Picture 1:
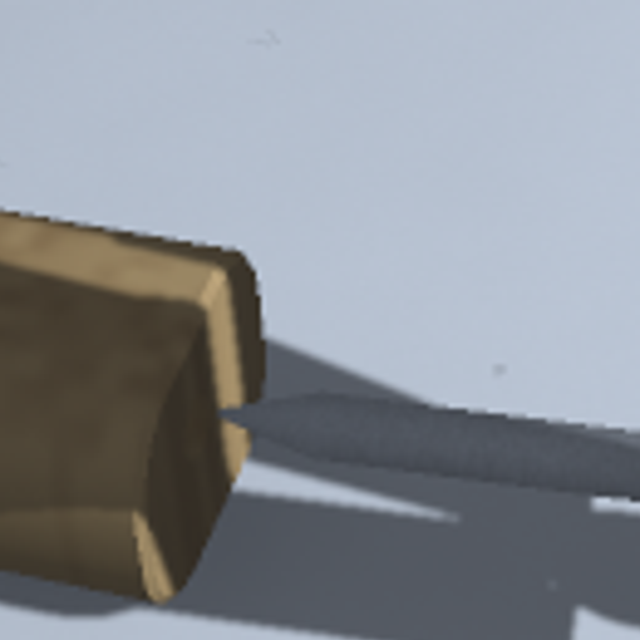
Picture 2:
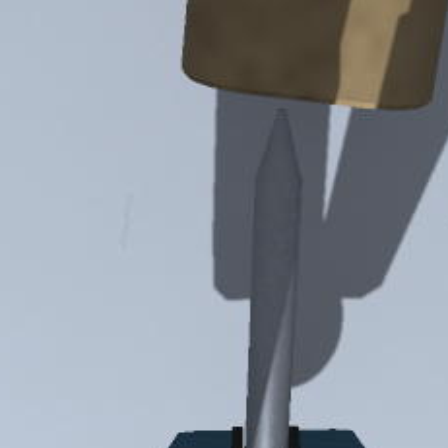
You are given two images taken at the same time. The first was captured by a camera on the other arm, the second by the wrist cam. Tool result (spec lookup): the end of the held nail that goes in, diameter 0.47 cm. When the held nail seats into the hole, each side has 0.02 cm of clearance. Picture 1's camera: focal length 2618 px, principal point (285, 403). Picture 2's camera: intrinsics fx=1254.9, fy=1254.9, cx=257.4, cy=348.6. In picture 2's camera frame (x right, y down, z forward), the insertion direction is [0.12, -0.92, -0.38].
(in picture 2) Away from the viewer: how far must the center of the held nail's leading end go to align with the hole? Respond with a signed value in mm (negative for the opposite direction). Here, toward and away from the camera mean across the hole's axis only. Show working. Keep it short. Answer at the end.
Picture 2: tip at (282, 109), hole at (286, 84)
Picture 1: tip at (220, 413), hole at (197, 426)
Let g be the gap along the axis, d the offset away from picture 2's camera, and s the offset to the right in picture 2
s ≈ -0.2 mm
In picture 2 it looks 2.3 mm out along the axis: 0.98 g - 0.18 d = 2.3
In picture 1 it looks -1.2 mm across the axis (down is positive): 0.62 d - 0.78 s = -1.2
Solving: g = 1.9 mm, d = -2.2 mm
Answer: 2.2
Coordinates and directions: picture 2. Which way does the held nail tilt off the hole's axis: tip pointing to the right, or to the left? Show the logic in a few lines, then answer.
Tip at (282, 109)
30 mm back along its center line: (269, 391)
If it were straight, that would be at (247, 389)
The difference has a component of 22.0 px to the right
At about 9.45 px/mm, that's 22.0 / 9.45 = 2.3 mm
Its rear end leans asin(2.3 / 30) = 4° that way, so its tip points to the left
Answer: left
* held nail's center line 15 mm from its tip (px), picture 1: (434, 440)
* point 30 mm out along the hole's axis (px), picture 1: (620, 507)
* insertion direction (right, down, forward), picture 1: [-0.95, -0.18, 0.27]
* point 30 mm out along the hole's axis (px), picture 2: (251, 364)
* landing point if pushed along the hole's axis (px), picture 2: (284, 88)
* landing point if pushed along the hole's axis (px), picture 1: (192, 408)
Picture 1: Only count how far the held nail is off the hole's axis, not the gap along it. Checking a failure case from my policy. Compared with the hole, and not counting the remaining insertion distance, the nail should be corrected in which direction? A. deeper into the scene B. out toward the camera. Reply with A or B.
A
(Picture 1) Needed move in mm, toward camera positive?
-1.8 mm
